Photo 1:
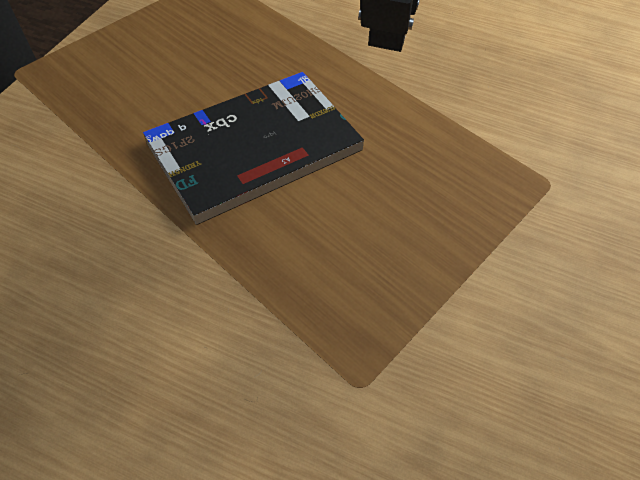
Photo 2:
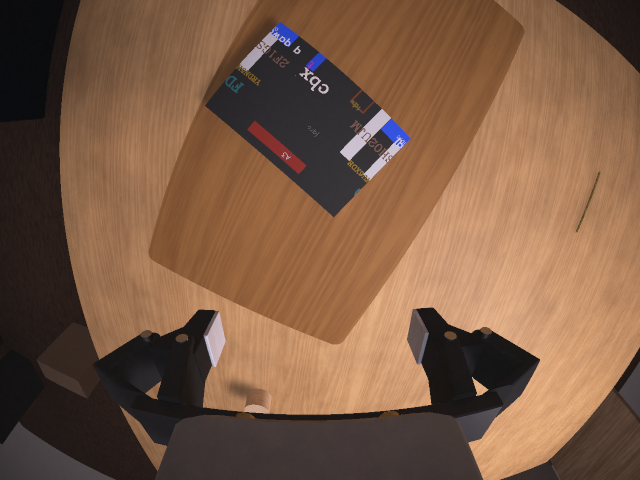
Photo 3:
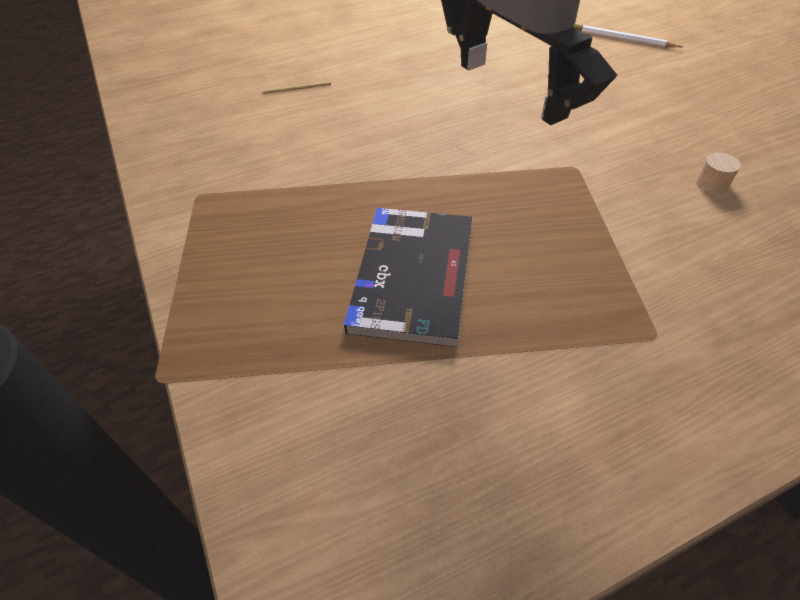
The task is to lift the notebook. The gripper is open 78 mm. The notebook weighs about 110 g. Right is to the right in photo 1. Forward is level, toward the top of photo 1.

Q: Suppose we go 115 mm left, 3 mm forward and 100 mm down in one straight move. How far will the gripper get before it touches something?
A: All the way
